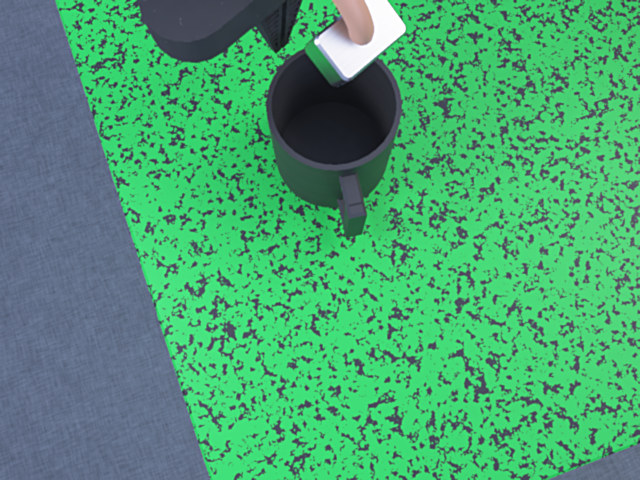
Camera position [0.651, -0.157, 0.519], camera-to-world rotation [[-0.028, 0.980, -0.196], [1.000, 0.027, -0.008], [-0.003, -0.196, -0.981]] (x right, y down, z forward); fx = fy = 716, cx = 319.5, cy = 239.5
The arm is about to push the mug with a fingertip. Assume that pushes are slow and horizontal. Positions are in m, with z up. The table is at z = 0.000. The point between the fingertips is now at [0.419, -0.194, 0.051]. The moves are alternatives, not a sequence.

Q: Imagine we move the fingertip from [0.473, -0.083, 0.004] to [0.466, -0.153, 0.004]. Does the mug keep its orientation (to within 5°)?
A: No.

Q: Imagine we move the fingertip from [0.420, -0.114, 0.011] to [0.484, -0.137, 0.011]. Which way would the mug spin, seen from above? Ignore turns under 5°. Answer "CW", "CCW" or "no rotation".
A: CW

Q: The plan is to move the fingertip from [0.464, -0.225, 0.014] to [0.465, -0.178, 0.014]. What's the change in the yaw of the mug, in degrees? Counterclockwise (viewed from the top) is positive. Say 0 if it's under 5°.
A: -26

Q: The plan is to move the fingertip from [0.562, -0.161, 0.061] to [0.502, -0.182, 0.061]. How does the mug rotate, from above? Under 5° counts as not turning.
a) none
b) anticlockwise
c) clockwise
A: c

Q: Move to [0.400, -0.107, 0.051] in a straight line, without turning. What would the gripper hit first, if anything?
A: Nothing

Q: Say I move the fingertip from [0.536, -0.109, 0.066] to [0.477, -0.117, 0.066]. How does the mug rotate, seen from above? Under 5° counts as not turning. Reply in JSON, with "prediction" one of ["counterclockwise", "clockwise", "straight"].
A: {"prediction": "counterclockwise"}

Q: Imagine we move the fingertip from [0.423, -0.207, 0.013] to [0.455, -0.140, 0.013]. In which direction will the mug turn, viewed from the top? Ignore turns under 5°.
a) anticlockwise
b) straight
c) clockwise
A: c

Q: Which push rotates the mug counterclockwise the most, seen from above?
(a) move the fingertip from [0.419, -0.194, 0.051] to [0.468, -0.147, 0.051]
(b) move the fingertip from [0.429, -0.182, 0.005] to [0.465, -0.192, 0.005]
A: (b)

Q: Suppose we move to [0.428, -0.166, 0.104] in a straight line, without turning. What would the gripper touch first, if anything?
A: Nothing

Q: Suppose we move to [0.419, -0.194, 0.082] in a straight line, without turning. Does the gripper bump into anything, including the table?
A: No.
